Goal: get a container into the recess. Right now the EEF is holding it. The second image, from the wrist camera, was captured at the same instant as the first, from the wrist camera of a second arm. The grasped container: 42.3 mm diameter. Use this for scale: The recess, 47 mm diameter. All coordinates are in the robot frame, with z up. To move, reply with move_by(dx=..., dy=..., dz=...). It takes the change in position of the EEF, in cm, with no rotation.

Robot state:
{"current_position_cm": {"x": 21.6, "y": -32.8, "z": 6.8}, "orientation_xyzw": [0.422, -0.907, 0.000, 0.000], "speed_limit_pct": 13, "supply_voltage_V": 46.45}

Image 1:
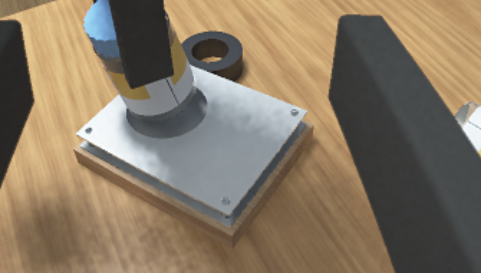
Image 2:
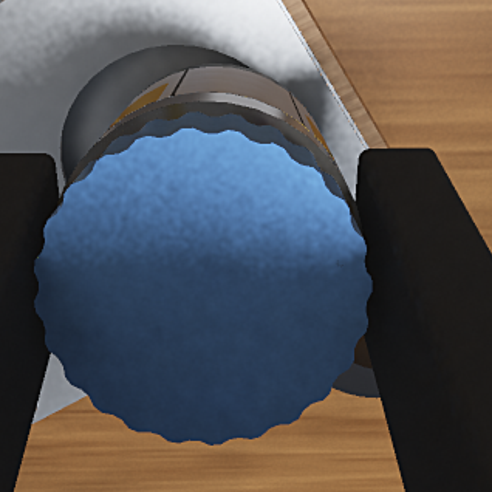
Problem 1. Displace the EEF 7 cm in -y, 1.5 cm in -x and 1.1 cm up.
move_by(dx=-1.5, dy=-7.0, dz=1.1)

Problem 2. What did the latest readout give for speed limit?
13%

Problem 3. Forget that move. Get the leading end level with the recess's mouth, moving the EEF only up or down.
move_by(dx=0.0, dy=0.0, dz=-0.4)
